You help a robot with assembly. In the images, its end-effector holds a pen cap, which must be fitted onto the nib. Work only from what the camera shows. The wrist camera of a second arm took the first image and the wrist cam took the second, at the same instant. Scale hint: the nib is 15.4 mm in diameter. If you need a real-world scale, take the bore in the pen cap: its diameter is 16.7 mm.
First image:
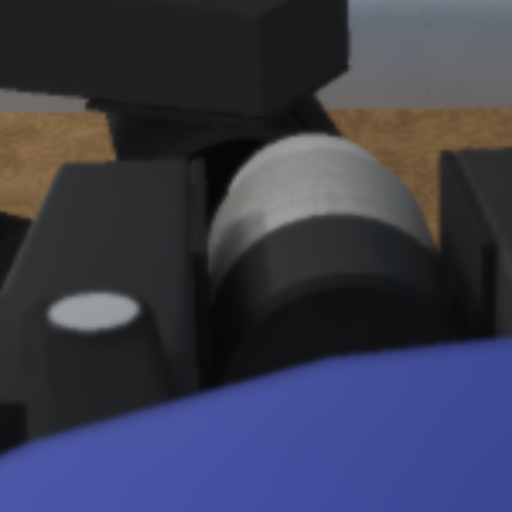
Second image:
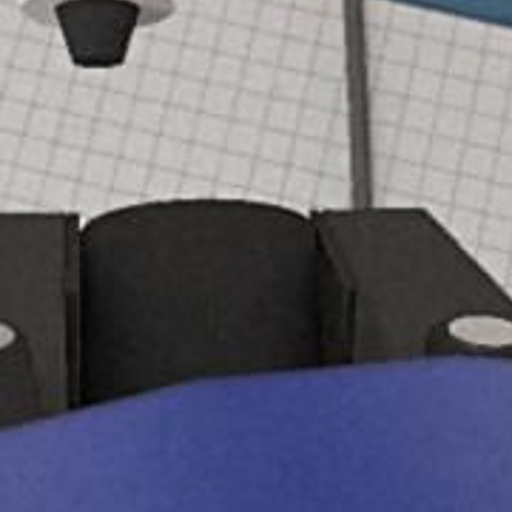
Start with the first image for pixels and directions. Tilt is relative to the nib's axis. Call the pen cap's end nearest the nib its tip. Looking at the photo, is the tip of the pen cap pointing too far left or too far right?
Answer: It's pointing too far right.
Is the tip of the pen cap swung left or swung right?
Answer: It's swung right.
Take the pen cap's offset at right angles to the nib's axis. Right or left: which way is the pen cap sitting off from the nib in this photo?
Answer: left
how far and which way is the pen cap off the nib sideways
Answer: 6.0 mm left
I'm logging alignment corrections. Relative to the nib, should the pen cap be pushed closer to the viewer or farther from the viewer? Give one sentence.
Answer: It should be pushed closer to the viewer.
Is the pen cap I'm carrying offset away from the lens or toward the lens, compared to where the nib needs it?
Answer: It's offset away from the lens.
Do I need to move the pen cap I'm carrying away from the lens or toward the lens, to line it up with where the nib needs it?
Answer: I need to move it toward the lens.
